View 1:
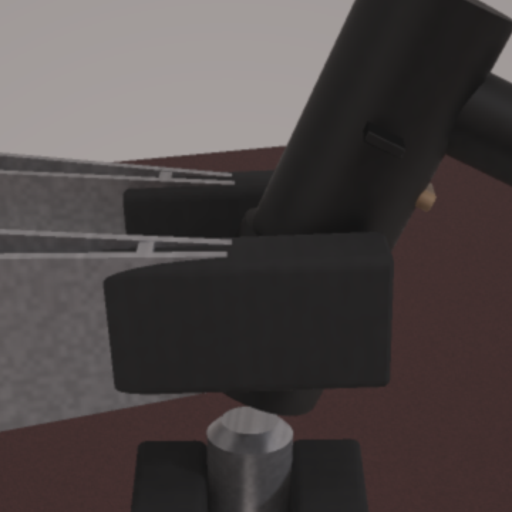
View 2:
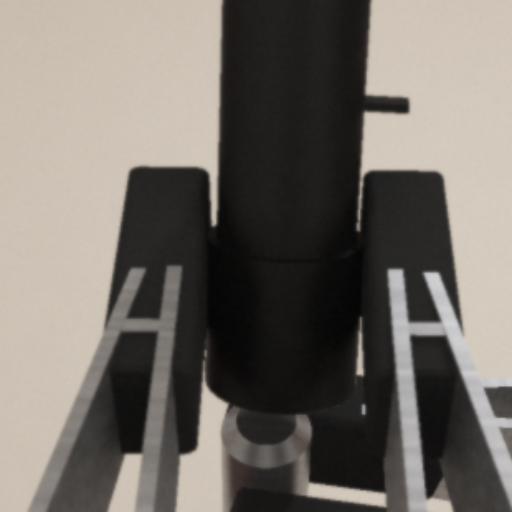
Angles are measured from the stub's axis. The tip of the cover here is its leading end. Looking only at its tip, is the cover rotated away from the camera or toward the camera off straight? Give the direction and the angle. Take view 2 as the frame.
Toward the camera, 24°

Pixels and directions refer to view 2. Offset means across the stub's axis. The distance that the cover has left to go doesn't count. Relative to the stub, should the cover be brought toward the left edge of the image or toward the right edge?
It should be brought toward the left edge.

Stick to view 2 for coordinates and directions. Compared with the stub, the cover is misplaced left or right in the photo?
Right
